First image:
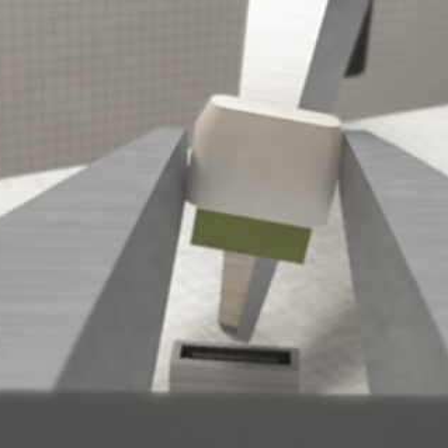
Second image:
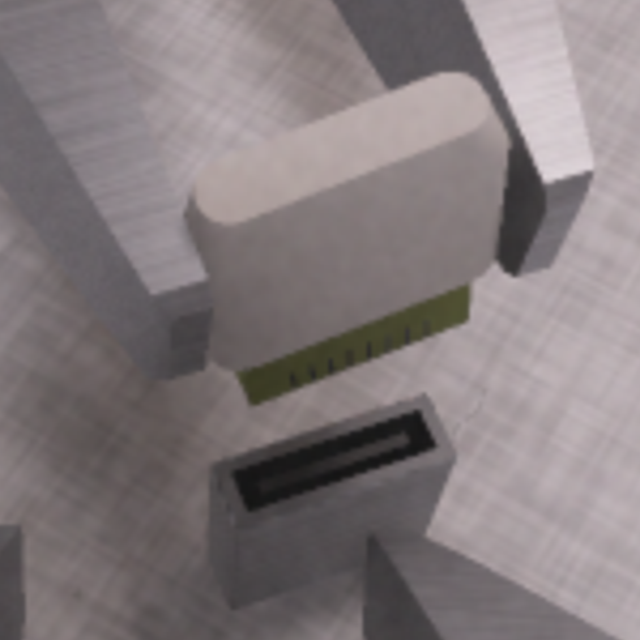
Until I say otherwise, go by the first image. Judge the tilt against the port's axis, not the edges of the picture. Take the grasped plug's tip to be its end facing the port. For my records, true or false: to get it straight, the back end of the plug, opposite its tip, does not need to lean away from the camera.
False
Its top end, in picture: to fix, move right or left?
left
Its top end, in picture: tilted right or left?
right
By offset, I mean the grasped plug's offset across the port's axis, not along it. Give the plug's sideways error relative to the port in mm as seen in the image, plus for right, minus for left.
+0.9 mm
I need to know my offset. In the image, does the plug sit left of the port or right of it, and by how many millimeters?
Right of it, 0.9 mm
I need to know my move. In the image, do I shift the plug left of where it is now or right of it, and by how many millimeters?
Left of it, 0.9 mm
